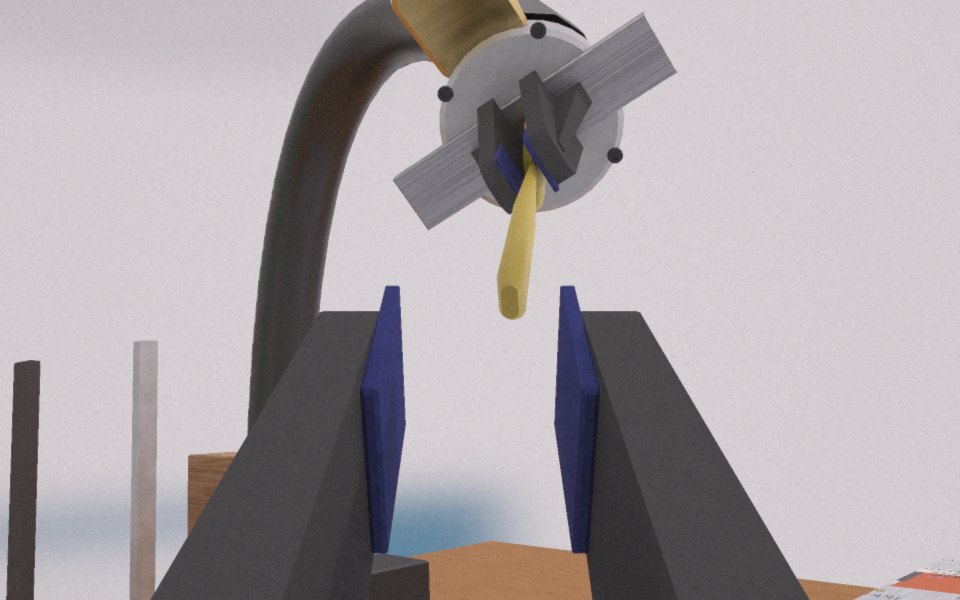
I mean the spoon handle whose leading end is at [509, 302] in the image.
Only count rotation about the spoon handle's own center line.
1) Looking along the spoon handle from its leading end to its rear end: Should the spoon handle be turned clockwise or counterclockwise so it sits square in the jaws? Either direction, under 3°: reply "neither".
counterclockwise
